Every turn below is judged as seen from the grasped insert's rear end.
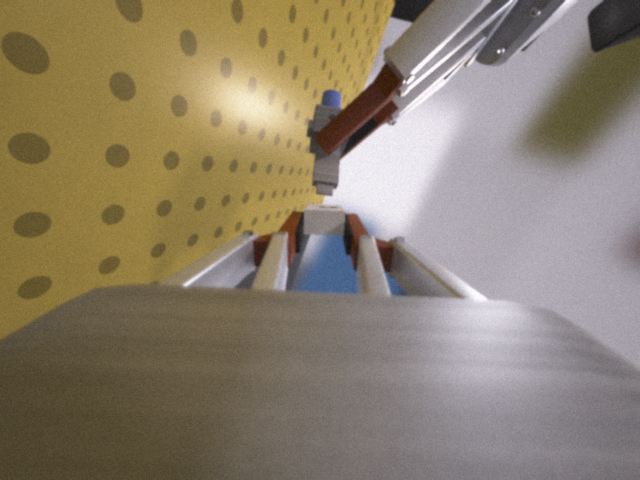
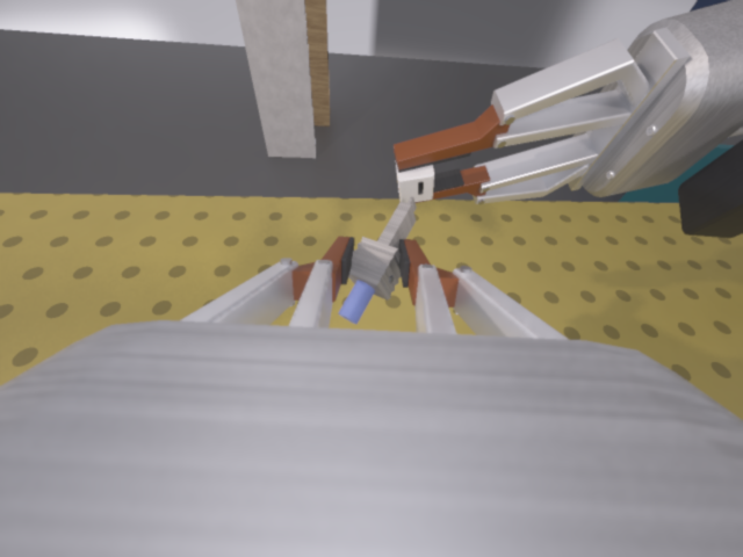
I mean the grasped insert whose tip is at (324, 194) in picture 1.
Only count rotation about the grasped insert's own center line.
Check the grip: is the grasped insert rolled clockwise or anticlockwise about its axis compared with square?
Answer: anticlockwise

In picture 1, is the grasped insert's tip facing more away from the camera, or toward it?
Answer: toward
